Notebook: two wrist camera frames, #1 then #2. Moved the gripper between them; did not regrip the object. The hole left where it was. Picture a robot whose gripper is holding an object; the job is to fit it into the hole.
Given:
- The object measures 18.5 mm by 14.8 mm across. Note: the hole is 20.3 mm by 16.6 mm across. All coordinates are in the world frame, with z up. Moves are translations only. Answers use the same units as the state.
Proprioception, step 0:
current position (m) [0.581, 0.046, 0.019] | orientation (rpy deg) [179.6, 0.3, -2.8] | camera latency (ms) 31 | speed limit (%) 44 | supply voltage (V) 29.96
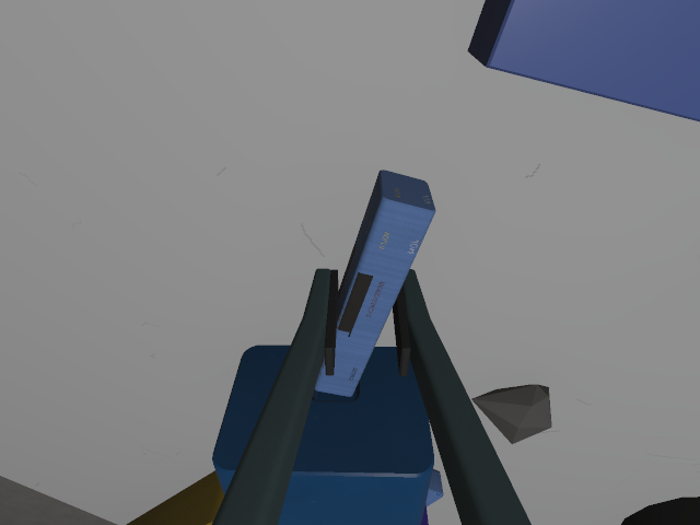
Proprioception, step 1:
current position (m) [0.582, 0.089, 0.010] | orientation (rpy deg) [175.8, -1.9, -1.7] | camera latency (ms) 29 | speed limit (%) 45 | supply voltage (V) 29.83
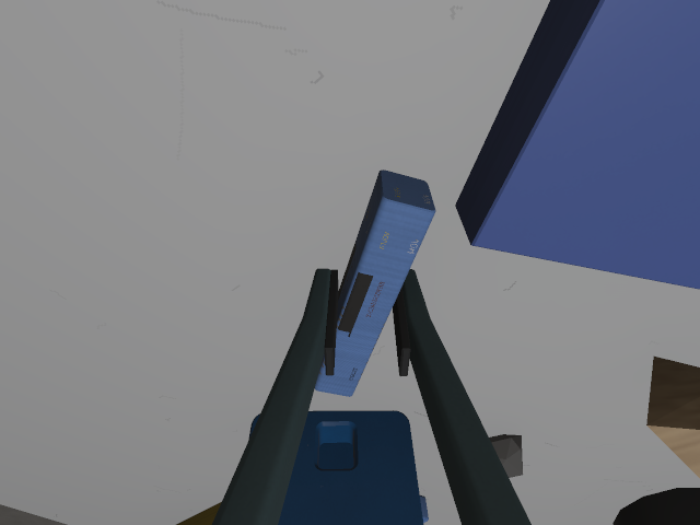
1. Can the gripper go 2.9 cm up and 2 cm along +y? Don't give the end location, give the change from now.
[0.000, 0.020, 0.029]
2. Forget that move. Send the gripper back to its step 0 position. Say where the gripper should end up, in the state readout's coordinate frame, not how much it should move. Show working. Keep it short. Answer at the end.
Now at [0.582, 0.089, 0.010]
Move by [-0.001, -0.043, 0.009]
x: 0.582 - 0.001 = 0.581
y: 0.089 - 0.043 = 0.046
z: 0.010 + 0.009 = 0.019
Final answer: [0.581, 0.046, 0.019]
